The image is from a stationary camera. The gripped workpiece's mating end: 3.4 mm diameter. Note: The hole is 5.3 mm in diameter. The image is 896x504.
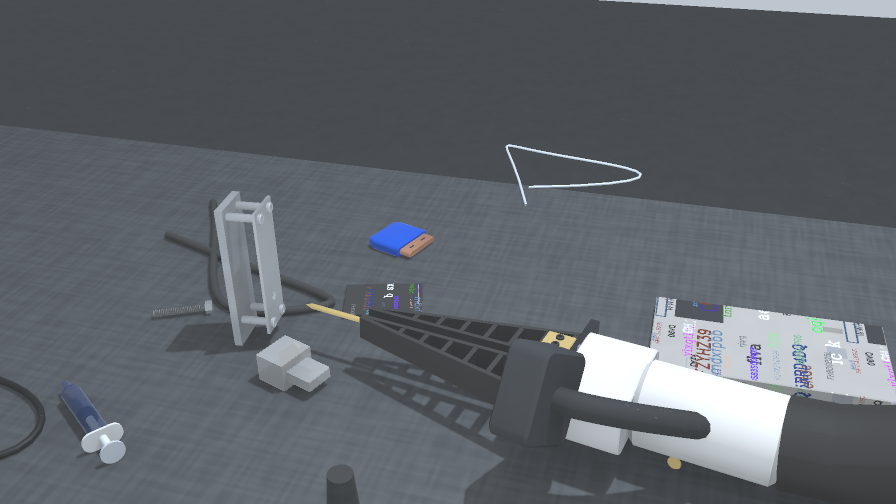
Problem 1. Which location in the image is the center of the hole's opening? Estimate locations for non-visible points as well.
[273, 295]
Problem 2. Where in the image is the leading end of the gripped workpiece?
[306, 304]
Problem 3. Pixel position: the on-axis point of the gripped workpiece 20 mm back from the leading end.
[332, 312]
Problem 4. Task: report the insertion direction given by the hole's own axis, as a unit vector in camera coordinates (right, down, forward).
[-0.98, -0.08, 0.17]
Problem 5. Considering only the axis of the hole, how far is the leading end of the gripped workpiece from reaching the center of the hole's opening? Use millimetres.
22.8 mm
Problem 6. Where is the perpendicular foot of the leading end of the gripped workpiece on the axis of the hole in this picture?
[307, 298]
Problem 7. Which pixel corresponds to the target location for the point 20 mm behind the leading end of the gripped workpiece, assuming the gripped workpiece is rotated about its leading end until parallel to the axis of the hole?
[336, 307]
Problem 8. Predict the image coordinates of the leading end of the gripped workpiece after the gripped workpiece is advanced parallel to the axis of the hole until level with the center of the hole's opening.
[272, 300]
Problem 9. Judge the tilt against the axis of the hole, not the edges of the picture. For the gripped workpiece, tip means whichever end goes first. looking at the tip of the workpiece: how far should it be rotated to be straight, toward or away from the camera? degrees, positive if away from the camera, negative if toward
-13°
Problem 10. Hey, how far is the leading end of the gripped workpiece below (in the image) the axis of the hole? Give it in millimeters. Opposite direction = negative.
3.6
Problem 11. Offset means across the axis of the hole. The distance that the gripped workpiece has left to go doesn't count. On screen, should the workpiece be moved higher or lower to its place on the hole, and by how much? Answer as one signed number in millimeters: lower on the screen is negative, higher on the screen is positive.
+3.6 mm
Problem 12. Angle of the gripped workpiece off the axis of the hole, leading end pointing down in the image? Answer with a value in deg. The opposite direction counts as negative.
-9
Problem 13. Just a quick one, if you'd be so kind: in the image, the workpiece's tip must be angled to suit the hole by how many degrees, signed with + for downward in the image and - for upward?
+9°
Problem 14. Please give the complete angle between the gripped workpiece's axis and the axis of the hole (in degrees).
16
